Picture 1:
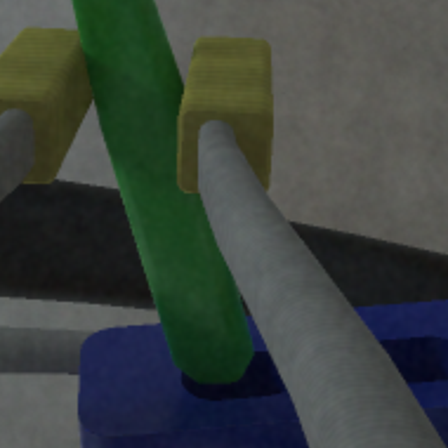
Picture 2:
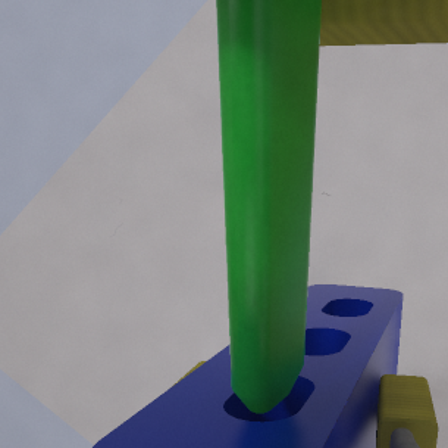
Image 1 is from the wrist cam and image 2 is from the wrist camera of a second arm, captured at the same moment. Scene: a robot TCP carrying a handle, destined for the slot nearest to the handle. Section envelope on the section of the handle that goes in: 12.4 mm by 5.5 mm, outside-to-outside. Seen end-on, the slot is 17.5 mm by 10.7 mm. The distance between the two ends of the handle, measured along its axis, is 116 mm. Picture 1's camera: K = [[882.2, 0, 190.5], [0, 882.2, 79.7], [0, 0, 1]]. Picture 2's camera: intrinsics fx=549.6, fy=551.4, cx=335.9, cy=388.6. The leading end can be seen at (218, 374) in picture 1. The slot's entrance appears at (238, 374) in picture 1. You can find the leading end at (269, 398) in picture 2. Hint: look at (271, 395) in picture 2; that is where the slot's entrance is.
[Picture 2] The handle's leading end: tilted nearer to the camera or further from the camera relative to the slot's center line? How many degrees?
Further, 13°

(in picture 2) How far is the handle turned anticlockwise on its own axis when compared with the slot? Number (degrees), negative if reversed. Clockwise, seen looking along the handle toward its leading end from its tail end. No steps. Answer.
-16

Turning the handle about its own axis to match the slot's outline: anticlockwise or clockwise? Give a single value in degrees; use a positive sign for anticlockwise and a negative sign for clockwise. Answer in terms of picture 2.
16

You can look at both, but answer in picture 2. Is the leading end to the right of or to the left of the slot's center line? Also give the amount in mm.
Left, 0.3 mm

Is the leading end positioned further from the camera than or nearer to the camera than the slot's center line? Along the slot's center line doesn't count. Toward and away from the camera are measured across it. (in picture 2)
Nearer

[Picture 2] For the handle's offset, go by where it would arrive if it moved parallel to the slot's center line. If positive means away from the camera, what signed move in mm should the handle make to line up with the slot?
+3.2 mm

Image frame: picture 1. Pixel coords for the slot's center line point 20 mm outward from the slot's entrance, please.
(236, 258)

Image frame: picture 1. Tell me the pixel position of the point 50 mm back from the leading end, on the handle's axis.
(135, 81)

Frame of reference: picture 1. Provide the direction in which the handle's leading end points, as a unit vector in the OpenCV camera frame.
[0.22, 0.88, 0.42]

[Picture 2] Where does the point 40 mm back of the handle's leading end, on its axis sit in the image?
(271, 56)

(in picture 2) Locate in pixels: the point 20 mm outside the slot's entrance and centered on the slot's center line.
(269, 251)

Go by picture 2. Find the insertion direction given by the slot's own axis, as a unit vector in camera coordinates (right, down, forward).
[-0.03, 0.92, 0.38]

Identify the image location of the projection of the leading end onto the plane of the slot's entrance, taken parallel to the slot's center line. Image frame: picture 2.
(269, 404)

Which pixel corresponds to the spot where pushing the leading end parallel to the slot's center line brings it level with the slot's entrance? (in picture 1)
(218, 379)
